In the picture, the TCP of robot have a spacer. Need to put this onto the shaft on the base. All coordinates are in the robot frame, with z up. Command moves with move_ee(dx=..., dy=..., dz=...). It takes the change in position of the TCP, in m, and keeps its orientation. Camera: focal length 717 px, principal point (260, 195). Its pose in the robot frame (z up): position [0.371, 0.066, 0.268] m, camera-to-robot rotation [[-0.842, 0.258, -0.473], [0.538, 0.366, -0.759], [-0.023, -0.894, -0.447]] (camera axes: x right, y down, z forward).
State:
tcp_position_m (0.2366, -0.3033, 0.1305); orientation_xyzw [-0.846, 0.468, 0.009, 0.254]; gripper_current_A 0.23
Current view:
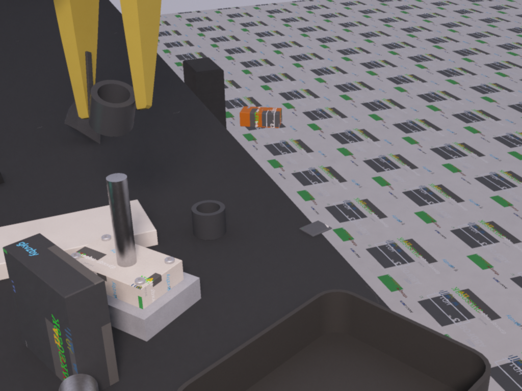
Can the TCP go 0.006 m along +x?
move_ee(dx=0.0060, dy=0.0000, dz=0.0000)
